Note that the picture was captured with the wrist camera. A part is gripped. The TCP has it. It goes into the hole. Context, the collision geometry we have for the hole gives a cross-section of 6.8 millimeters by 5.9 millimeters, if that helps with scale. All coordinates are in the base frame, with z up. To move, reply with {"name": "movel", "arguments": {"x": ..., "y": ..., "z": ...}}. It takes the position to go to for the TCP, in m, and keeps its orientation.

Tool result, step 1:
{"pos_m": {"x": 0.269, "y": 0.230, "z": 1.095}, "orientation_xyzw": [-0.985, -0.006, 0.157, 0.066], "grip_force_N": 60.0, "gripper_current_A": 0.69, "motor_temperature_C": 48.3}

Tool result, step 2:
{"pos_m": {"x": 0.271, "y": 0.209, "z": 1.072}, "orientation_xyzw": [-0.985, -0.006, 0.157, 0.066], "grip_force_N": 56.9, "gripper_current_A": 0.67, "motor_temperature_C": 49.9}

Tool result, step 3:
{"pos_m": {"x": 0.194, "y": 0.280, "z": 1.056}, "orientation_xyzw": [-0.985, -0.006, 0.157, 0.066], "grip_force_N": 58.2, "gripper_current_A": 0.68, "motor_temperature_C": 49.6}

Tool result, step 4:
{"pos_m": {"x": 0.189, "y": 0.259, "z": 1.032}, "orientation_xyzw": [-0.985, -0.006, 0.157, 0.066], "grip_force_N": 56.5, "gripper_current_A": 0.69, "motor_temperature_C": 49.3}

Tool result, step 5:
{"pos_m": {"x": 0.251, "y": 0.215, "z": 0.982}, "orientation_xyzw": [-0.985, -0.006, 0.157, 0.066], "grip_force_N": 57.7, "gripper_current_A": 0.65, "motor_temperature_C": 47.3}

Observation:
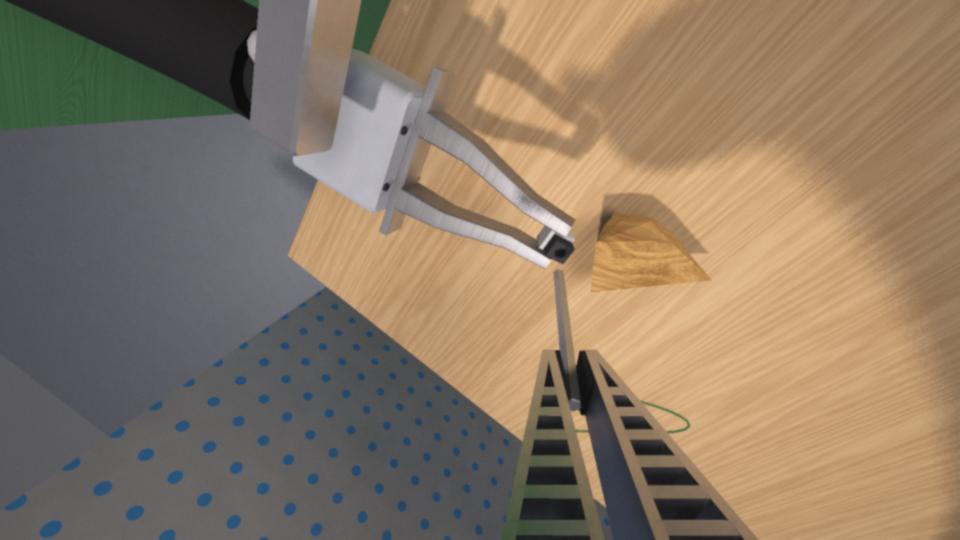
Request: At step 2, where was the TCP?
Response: {"x": 0.271, "y": 0.209, "z": 1.072}
